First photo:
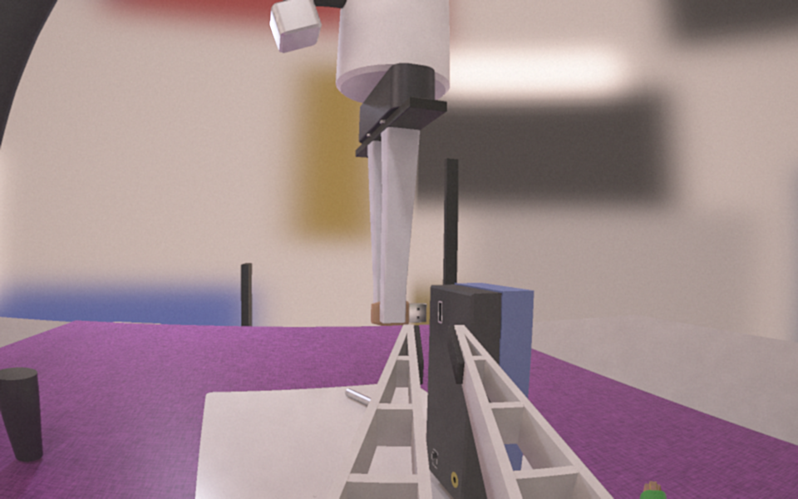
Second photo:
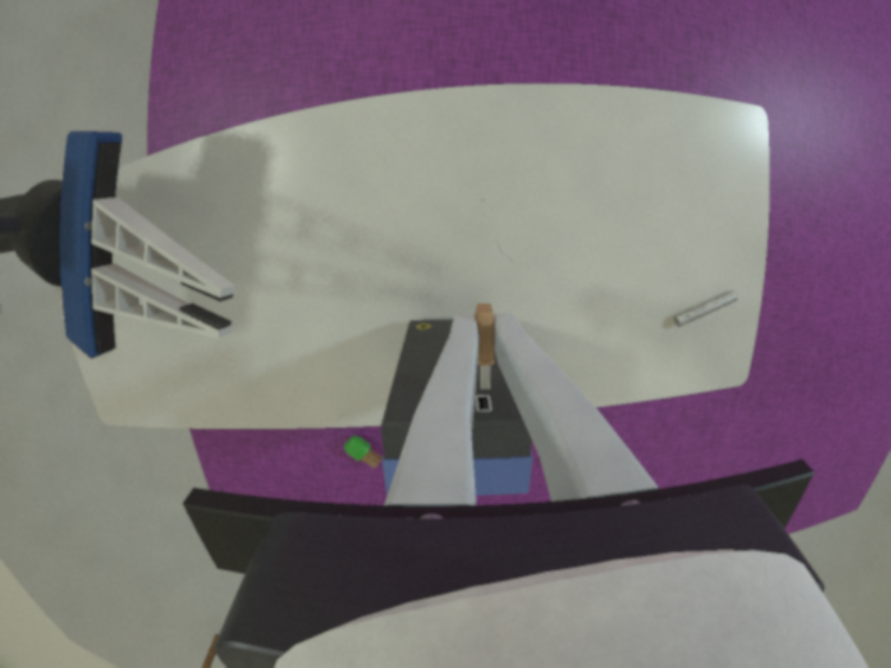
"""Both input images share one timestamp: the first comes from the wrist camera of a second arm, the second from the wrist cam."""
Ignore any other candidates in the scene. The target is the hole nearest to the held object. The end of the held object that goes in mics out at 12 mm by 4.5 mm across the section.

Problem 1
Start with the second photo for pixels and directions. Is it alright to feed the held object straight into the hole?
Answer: Yes. It's lined up and straight, so guide it straight in.
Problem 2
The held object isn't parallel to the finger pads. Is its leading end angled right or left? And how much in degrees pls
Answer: 0 degrees
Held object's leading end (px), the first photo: (425, 312)
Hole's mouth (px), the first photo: (440, 312)
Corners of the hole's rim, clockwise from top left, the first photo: (439, 302), (441, 303), (441, 322), (438, 320)
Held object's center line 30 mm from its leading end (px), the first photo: (380, 313)
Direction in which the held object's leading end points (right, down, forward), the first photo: [0.95, 0.02, 0.30]
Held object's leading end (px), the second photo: (484, 383)
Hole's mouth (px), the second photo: (483, 403)
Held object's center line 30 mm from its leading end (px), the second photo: (484, 319)
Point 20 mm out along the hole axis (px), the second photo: (484, 363)
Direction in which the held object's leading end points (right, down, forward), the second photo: [0.03, 0.93, 0.36]
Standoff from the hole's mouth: 10 mm
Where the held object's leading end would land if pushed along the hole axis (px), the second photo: (483, 403)
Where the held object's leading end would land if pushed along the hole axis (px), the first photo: (440, 312)
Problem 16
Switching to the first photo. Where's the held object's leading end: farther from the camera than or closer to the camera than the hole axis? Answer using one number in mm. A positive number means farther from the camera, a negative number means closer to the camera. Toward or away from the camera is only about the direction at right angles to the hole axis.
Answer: 0
